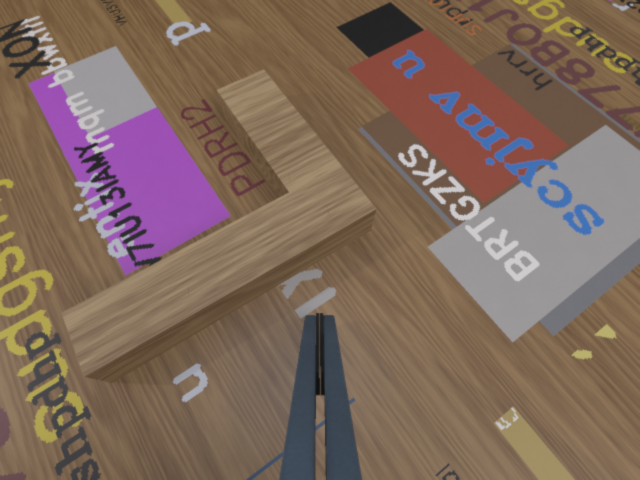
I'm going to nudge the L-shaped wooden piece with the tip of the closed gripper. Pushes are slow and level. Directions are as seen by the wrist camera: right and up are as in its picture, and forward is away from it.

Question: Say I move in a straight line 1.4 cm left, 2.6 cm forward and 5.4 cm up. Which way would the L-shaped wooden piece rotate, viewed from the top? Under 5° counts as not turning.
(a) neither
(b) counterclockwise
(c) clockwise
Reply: b

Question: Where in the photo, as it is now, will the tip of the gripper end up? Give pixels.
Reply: (290, 196)

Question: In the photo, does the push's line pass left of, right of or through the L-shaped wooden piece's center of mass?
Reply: Right of it

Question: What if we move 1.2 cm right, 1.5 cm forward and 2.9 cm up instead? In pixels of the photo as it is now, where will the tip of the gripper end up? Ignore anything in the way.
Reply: (346, 250)

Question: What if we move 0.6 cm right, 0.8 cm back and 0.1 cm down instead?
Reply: (335, 330)

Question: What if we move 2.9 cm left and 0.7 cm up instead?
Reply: (245, 307)

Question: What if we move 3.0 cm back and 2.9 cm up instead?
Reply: (319, 254)
